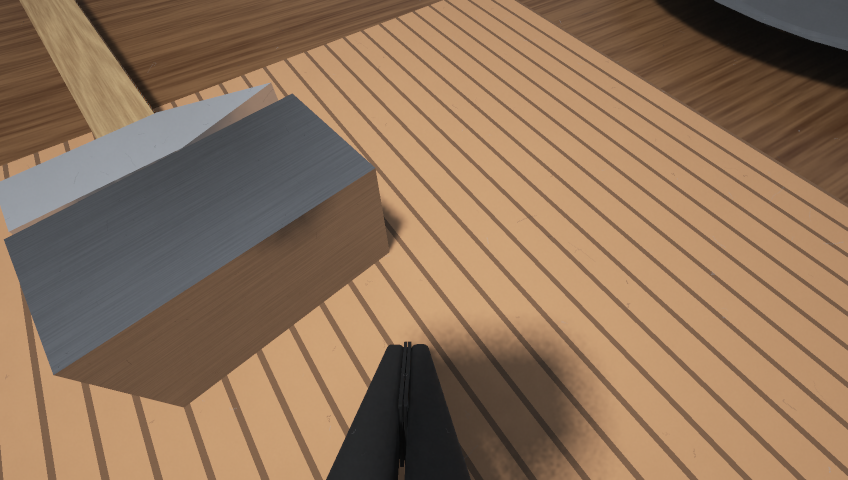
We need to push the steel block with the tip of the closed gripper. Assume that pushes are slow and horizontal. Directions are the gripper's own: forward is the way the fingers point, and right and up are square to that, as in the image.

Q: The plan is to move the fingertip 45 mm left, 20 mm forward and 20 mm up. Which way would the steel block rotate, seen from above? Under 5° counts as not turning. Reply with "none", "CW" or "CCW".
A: none
